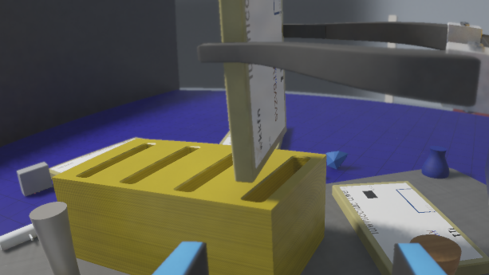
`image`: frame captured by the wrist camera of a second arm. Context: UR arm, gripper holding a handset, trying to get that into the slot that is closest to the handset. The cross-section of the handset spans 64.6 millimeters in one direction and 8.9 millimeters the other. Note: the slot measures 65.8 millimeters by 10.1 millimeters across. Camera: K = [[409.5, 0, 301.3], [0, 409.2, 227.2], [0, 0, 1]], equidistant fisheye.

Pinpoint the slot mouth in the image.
(280, 175)
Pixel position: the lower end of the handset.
(264, 153)
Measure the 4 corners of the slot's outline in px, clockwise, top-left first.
(240, 199), (293, 155), (310, 157), (261, 202)
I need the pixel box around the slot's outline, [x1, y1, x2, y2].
[240, 155, 310, 202]
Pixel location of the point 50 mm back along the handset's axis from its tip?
(258, 53)
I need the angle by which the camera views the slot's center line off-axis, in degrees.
70°
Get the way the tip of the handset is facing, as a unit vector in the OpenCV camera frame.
[0.02, 0.83, 0.55]
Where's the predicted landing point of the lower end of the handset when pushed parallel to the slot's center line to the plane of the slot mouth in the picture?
(264, 174)
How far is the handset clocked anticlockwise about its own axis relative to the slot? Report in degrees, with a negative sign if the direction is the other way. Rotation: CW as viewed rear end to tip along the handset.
9
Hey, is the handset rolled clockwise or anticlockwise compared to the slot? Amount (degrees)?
Anticlockwise, 9°
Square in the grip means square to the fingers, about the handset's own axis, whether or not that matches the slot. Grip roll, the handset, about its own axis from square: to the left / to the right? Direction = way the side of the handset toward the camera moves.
Right
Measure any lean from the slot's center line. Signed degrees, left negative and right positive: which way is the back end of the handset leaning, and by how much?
-2°
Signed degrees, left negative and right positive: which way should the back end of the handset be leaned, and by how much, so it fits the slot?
+2°
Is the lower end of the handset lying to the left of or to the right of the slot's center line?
Left
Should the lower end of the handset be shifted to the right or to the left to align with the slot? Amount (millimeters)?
Right, 7.7 mm
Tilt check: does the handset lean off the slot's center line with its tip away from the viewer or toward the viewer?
Away
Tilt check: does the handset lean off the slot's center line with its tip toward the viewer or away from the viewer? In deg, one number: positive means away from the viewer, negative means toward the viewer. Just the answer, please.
6
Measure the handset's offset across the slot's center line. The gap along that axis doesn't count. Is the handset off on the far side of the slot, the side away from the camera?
Yes
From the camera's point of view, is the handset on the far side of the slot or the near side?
The far side
